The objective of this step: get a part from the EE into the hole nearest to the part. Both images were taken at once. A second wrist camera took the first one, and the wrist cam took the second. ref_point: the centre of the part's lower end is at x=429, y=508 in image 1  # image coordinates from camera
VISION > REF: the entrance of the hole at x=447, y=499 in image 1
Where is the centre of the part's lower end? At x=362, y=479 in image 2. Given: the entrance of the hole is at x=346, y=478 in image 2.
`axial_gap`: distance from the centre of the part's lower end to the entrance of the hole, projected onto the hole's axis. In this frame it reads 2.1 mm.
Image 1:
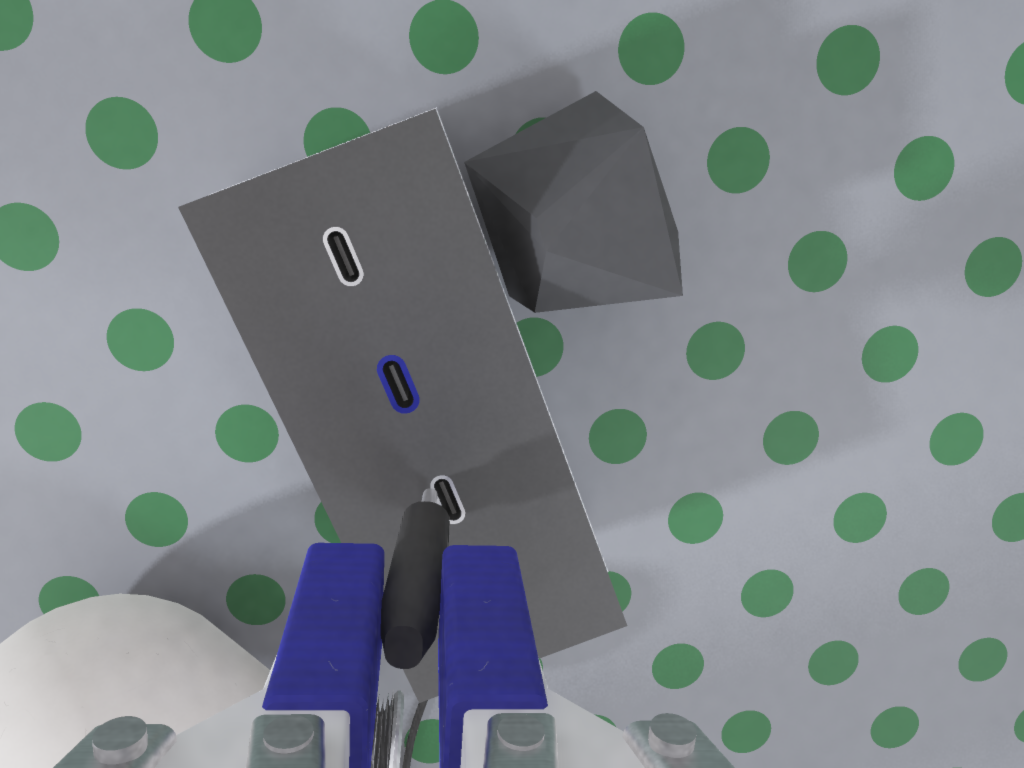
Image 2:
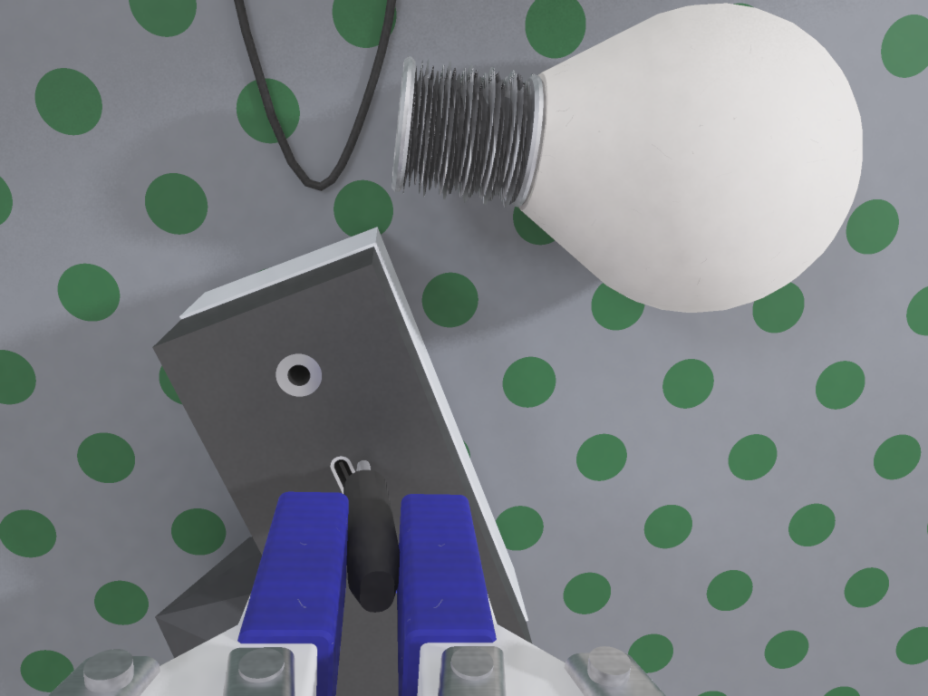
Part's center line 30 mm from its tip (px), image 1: x=410, y=609
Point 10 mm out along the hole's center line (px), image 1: x=449, y=525
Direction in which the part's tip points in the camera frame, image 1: [-0.01, -0.33, 0.94]
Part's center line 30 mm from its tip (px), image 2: x=373, y=561
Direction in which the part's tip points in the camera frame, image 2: [-0.18, -0.26, 0.95]
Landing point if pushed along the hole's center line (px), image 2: x=363, y=474
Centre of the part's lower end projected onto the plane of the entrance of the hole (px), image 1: x=429, y=503
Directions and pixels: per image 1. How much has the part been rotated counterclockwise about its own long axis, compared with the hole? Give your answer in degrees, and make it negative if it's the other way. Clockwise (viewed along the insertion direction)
-24.0
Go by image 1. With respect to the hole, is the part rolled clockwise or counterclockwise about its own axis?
Clockwise
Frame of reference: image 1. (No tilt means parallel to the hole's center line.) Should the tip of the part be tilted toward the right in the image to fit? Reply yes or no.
no
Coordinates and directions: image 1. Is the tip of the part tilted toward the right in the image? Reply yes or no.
yes
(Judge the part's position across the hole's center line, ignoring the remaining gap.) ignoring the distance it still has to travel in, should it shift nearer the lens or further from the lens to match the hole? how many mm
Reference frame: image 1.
nearer the lens, 0.6 mm
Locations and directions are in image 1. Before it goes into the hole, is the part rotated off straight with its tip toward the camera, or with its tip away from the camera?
It's rotated with its tip toward the camera.
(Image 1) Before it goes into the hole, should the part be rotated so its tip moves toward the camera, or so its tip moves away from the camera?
It should be rotated so its tip moves away from the camera.
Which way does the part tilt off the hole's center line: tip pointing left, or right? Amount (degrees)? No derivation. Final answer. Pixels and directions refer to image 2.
Left, 4.8°
